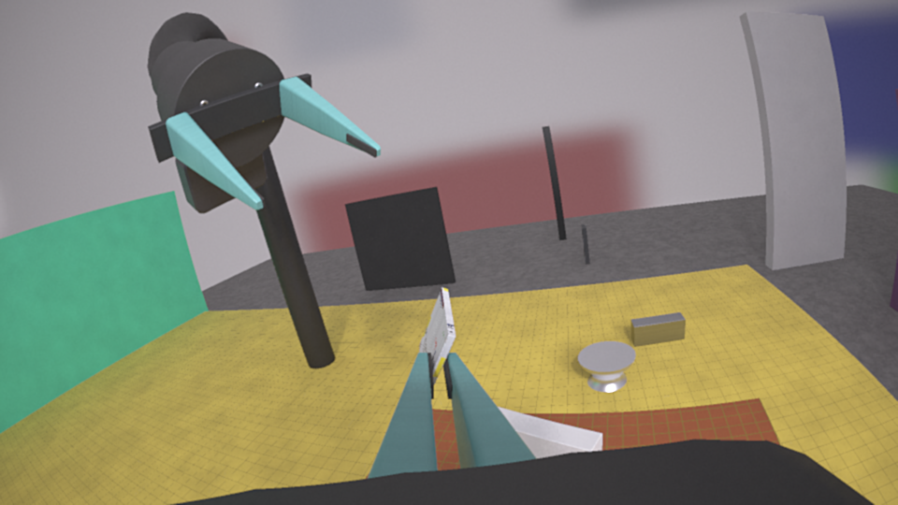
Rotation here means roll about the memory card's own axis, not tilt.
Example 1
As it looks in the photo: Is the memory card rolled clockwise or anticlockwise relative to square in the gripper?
clockwise
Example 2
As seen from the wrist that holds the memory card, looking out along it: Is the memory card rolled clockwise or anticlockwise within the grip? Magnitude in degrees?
clockwise, 18°
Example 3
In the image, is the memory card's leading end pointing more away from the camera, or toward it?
away
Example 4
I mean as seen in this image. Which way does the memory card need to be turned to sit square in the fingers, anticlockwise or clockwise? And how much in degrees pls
anticlockwise, 18°
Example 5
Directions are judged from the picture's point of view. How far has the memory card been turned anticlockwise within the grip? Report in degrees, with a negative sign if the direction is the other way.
-18
